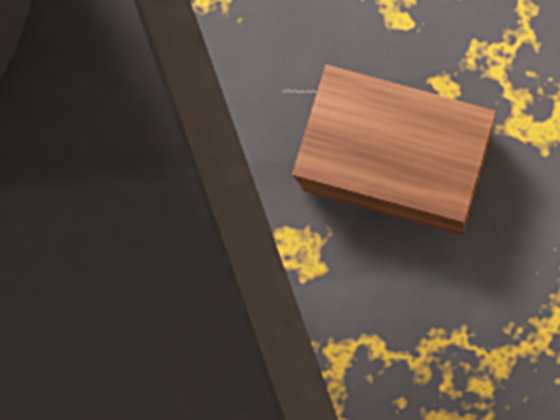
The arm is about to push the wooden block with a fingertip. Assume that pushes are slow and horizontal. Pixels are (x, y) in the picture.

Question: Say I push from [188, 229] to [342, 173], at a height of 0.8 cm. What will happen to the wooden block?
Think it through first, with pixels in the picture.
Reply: In the picture, it goes mostly right.
The center of mass is at [396, 152].
The push's line passes through the center of mass.
Pushing right, through the center of mass, slides it with almost no turn.
Answer: It slides along with almost no turn.
